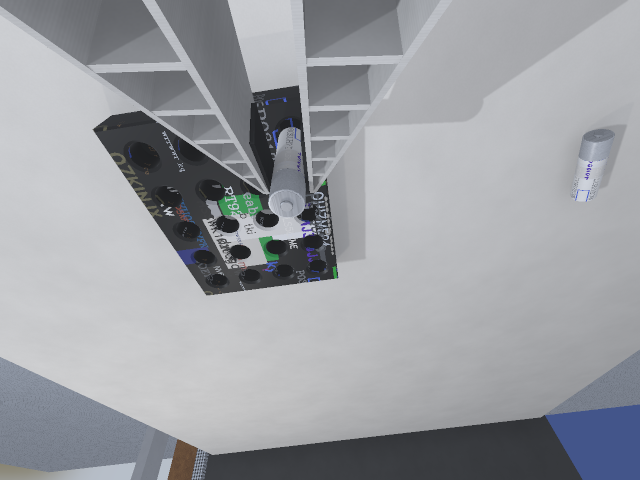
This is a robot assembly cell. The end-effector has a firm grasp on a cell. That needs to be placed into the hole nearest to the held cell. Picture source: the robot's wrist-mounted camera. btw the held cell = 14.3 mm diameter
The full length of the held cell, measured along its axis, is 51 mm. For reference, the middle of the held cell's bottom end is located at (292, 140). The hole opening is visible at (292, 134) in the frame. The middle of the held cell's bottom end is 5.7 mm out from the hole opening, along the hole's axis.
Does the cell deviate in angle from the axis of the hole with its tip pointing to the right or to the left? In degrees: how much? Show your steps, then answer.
Tip at (292, 140)
50 mm back along its center line: (286, 204)
If it were straight, that would be at (292, 196)
The difference has a component of 6.3 px to the left
At about 2.64 px/mm, that's 6.3 / 2.64 = 2.4 mm
Its back end leans asin(2.4 / 50) = 3° that way, so its tip points to the right
Answer: right, 3 degrees

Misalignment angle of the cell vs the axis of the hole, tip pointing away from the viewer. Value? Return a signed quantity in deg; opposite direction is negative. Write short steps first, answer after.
If it were straight, the cell would be seen about 23° from end-on
It's seen about 28° from end-on
Its back end leans 28 - 23 = 5° away from the viewer, so its tip points toward the viewer
Answer: -5

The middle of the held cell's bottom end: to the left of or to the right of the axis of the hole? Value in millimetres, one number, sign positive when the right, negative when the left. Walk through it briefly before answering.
Tip at (292, 140), hole at (292, 134)
Gap along the axis ≈ 5.7 mm
Pushed straight in, it lands at (292, 135)
Its miss has a component of 0.1 px to the right
Scale that way ≈ 1.92 px/mm
Offset = 0.1 / 1.92 = 0.1 mm
Answer: 0.1

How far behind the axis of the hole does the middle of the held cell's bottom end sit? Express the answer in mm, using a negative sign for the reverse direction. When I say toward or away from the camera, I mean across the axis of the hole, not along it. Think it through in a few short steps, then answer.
Tip at (292, 140), hole at (292, 134)
Gap along the axis ≈ 5.7 mm
Pushed straight in, it lands at (292, 135)
Its miss has a component of 1.6 px away from the viewer
Scale that way ≈ 1.88 px/mm
Offset = 1.6 / 1.88 = 0.9 mm
Answer: 0.9
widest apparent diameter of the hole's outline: 30 px
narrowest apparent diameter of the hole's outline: 29 px
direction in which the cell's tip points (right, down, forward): [-0.01, -0.73, 0.68]
